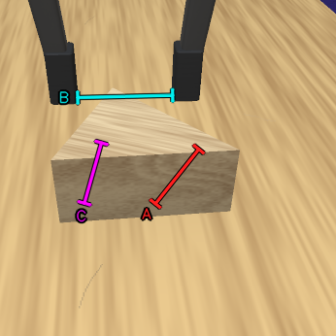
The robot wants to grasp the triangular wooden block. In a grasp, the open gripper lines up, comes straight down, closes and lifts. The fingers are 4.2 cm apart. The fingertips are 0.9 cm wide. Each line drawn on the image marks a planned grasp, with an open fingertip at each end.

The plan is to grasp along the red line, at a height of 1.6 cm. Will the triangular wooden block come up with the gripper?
Yes.
